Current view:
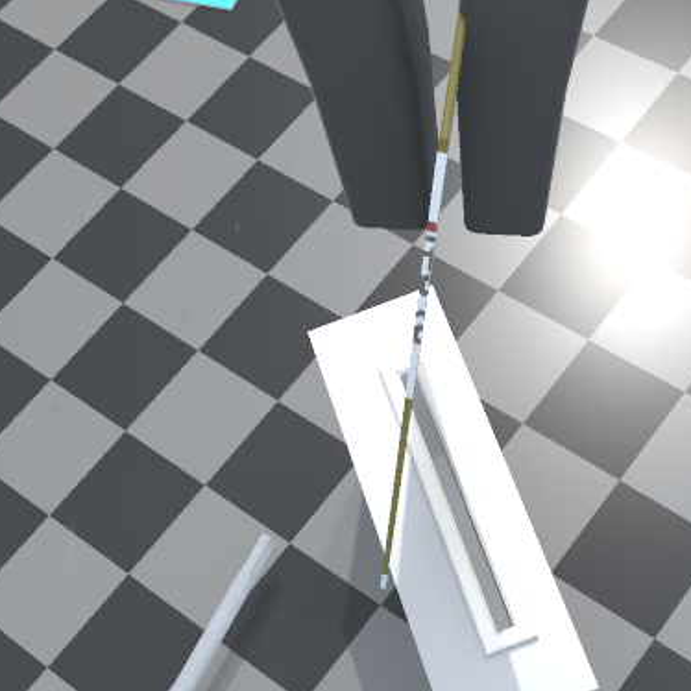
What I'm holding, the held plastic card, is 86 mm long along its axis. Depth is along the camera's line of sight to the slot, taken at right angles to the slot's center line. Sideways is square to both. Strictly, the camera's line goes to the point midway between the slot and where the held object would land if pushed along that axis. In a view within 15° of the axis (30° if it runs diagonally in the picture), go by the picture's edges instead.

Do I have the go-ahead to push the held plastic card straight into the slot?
No. Swing the held plastic card's tail end 18 degrees to the left, pivoting on its tip. Roll it 24 degrees anticlockwise, as seen from its tail end. Move the held plastic card 5.9 mm to the right and 7.5 mm toward the viewer. Then slide it straight in.

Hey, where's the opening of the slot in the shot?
(453, 492)

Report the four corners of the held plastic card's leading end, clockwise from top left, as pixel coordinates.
(416, 345), (420, 346), (386, 582), (381, 581)

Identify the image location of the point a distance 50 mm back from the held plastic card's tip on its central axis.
(431, 242)

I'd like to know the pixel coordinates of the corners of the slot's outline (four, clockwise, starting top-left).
(398, 374), (413, 368), (513, 625), (497, 631)

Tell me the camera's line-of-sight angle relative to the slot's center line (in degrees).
28 degrees

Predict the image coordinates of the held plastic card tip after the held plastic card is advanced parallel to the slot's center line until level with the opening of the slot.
(409, 471)

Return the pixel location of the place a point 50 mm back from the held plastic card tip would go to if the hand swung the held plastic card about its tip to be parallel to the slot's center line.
(320, 272)

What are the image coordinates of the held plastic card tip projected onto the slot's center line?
(447, 477)
